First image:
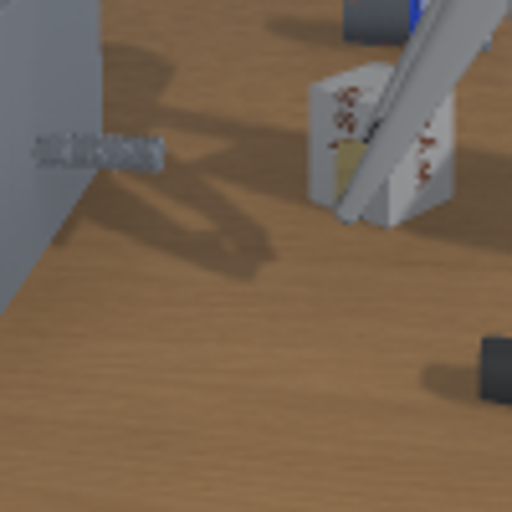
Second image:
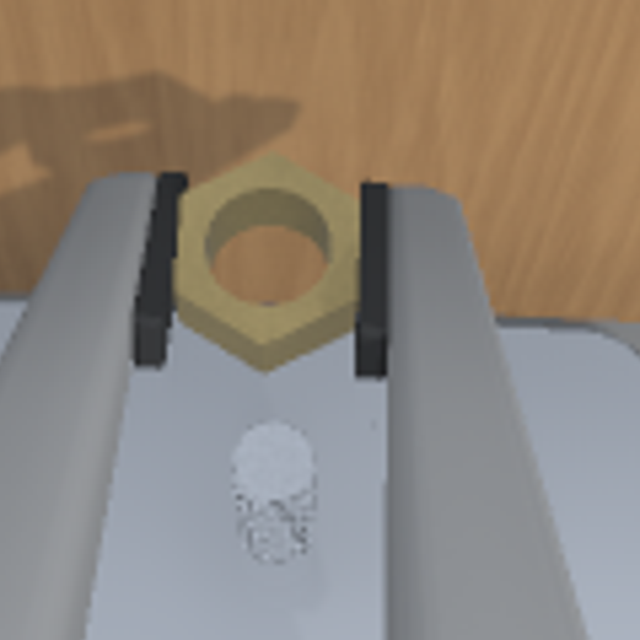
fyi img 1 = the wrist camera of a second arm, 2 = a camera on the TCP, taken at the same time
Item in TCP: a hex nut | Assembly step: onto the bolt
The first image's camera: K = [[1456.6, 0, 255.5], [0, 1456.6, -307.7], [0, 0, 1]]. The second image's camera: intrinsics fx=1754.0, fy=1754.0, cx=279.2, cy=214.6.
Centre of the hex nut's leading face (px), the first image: [337, 174]
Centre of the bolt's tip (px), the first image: [161, 154]
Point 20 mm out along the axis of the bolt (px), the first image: [250, 158]
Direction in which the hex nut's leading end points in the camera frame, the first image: [-0.99, 0.00, 0.14]
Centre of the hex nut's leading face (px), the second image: [269, 280]
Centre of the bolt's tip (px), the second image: [272, 459]
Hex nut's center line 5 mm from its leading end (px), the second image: [268, 255]
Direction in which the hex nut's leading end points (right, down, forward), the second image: [0.01, 0.40, 0.92]
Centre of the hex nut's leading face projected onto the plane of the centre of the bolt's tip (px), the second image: [276, 432]
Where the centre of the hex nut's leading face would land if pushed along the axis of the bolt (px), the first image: [161, 166]
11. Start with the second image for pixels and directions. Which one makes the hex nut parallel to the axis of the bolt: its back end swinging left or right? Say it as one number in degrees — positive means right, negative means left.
0
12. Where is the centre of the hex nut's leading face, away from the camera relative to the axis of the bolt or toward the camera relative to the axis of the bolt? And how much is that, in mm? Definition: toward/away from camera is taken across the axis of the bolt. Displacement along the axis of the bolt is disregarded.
Away, 2.6 mm
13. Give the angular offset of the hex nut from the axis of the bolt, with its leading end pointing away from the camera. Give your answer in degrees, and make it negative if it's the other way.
0
